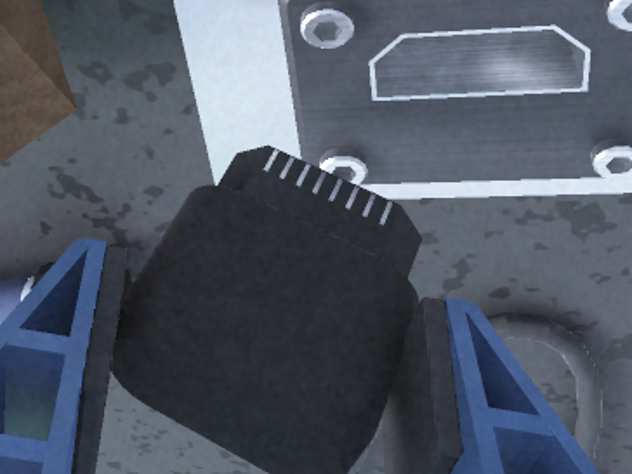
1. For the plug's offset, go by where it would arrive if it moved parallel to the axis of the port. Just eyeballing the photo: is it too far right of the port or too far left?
It's too far left.

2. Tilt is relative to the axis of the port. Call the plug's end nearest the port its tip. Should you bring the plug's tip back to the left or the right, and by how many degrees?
The left, 20°

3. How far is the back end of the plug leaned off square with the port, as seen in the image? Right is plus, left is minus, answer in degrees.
-20°

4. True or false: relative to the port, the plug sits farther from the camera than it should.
True

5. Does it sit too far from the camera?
Yes.

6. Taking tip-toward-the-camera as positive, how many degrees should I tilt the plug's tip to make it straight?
7 degrees

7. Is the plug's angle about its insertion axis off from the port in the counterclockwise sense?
No.

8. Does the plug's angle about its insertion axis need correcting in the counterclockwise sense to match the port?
Yes.
